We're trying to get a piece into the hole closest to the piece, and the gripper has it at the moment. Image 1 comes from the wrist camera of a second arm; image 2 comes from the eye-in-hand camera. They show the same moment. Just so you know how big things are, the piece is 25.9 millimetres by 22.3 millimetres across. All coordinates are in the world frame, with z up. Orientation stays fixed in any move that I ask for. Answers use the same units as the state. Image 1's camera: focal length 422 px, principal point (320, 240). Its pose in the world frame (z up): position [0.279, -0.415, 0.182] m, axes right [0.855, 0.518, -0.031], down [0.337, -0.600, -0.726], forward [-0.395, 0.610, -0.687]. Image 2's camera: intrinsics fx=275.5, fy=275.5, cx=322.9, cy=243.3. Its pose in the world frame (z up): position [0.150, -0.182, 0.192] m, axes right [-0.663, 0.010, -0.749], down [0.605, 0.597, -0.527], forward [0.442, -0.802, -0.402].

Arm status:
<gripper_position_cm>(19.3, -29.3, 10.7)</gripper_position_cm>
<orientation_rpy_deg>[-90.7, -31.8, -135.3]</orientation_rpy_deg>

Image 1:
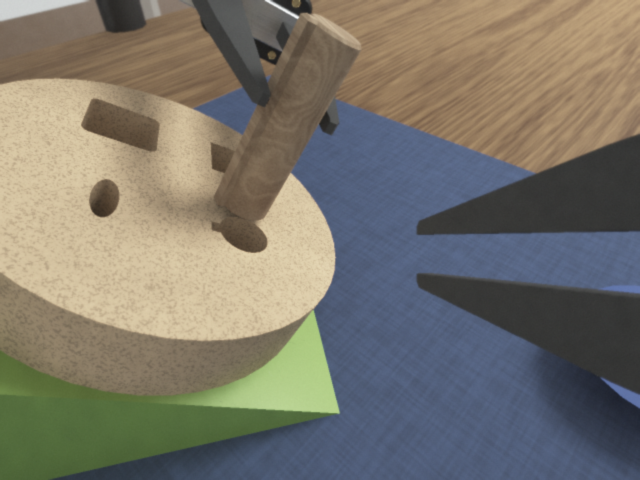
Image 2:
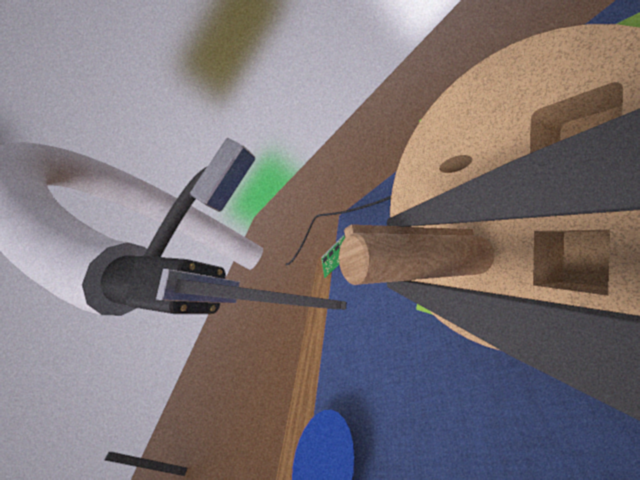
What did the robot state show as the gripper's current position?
(19.3, -29.3, 10.7)
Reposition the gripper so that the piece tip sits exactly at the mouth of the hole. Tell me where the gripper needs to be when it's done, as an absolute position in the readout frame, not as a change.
(20.4, -30.6, 10.5)
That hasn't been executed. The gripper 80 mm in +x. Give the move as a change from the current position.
(8.0, 0.0, 0.0)
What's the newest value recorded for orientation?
[-90.7, -31.8, -135.3]
